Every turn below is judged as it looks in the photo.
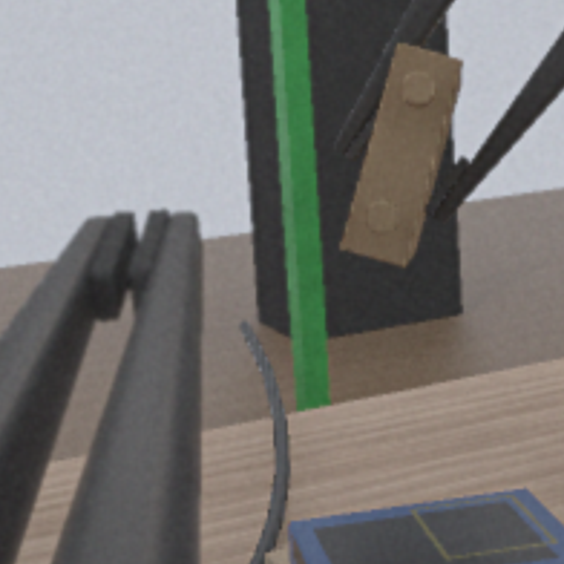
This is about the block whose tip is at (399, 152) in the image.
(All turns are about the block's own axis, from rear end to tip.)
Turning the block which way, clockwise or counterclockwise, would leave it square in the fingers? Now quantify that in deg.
clockwise, 19 degrees
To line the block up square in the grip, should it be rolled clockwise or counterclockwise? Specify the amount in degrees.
clockwise, 19 degrees
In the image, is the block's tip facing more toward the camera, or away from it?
toward
